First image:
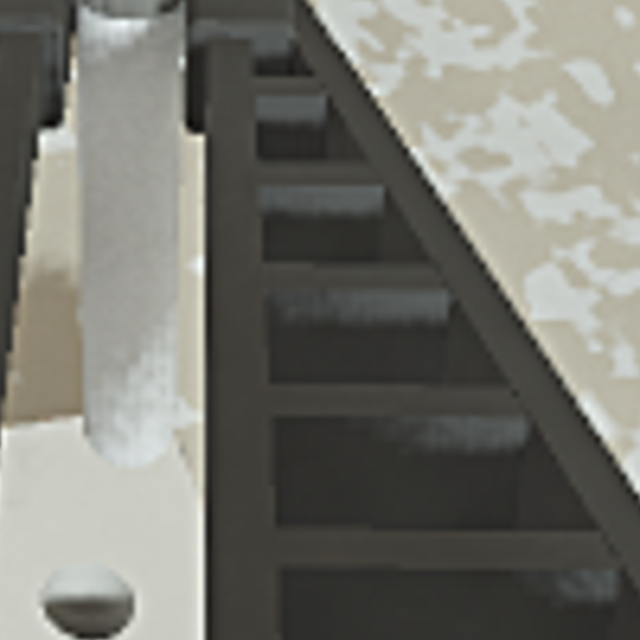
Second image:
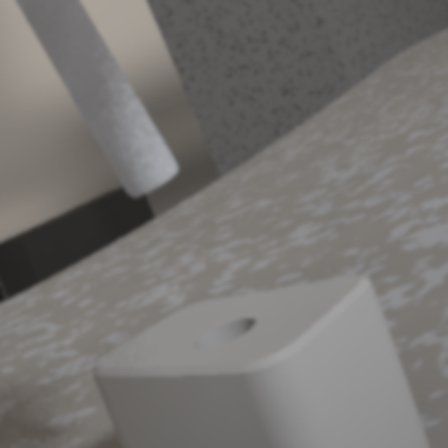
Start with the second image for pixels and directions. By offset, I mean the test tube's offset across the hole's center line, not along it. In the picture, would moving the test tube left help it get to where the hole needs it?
No
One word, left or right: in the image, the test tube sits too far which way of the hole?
left
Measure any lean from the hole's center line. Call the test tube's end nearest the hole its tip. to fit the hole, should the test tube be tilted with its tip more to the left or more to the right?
left
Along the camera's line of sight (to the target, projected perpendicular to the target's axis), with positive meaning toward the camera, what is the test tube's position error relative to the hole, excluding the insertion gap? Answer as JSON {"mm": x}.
{"mm": -3.5}
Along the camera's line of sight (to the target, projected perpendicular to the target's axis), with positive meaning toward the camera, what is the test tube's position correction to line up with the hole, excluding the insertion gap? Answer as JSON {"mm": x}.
{"mm": 3.5}
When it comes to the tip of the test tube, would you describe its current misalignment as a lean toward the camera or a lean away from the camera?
Away
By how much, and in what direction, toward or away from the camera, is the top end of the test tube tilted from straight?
3° toward the camera
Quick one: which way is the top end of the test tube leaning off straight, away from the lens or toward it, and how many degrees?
Toward the lens, 3°
